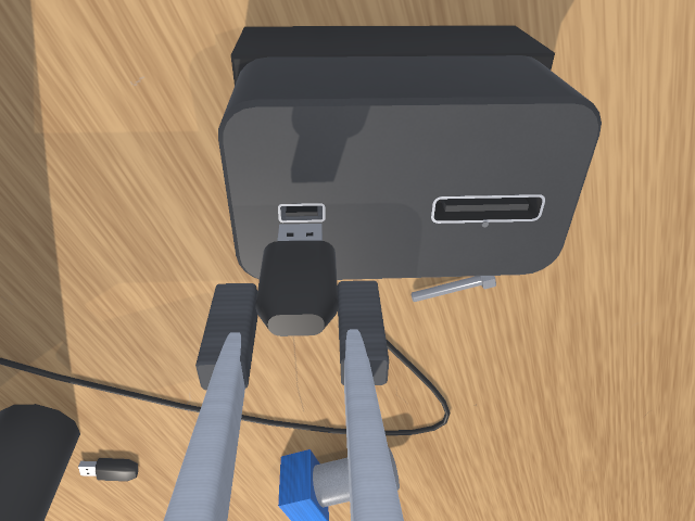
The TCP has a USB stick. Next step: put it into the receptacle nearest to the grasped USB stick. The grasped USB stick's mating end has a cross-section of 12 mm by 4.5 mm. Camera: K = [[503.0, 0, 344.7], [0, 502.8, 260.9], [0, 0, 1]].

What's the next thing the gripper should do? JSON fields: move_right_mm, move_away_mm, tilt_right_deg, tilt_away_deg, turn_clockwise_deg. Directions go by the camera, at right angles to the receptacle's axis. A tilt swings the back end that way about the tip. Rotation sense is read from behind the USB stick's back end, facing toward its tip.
{"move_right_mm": 0.1, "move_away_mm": 0.1, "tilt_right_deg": 1, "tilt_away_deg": 0, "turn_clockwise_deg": 0}

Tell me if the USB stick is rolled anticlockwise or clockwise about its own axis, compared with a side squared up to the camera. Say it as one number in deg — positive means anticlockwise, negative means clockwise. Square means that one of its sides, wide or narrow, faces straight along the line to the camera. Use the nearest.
5
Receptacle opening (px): (301, 213)
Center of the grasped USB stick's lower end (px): (300, 230)
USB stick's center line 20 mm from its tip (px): (298, 273)
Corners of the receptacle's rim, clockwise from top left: (280, 206), (322, 205), (322, 219), (281, 220)
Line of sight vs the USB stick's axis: 33°
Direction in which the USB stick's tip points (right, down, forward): [-0.04, -0.60, 0.80]
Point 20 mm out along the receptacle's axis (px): (300, 252)

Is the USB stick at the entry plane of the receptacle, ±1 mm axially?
No
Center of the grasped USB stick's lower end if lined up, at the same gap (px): (301, 230)
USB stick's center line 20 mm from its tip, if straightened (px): (299, 273)
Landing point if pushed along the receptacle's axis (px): (301, 212)
